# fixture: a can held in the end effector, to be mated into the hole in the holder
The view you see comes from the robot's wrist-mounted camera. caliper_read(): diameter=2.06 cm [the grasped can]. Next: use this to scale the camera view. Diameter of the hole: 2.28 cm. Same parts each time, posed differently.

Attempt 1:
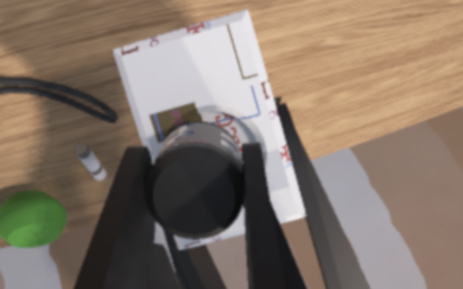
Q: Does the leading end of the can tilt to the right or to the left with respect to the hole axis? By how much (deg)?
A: 0°
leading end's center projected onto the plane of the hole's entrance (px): [200, 159]

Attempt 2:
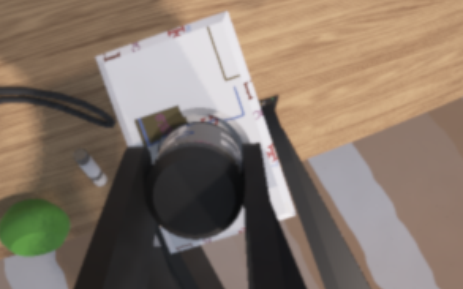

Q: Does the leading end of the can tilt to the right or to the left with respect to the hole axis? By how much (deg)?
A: 0°
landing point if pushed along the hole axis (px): [200, 159]

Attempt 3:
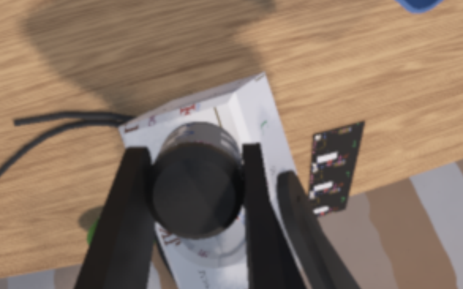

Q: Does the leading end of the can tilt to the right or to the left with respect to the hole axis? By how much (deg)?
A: 14° left
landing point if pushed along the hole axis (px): [207, 152]

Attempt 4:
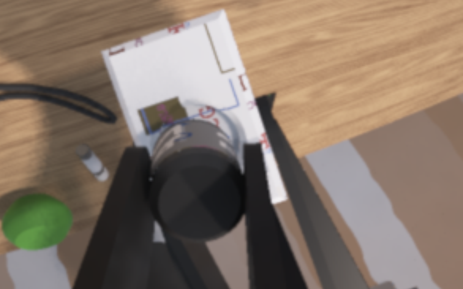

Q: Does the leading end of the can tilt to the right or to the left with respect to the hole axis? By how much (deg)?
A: 6° left
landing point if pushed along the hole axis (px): [195, 144]

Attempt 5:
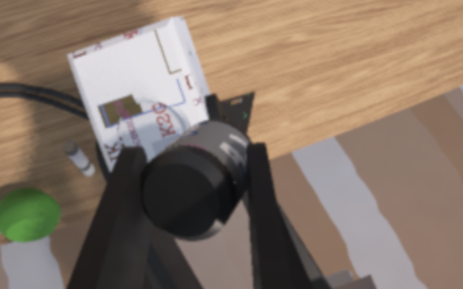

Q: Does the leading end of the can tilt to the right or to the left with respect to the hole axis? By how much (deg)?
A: 15° right
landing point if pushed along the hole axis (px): [220, 130]

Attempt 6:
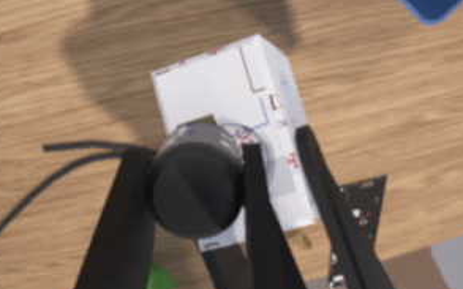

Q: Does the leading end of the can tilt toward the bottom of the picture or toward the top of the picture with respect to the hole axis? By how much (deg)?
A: 15° up
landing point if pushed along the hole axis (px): [222, 155]

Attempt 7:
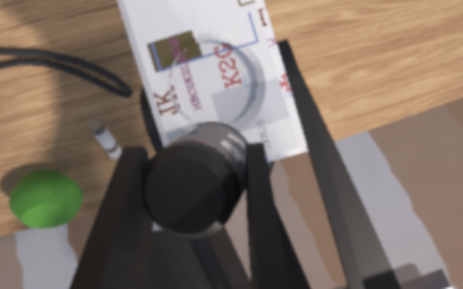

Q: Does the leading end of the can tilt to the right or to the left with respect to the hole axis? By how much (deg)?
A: 9° right
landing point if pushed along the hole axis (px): [215, 158]
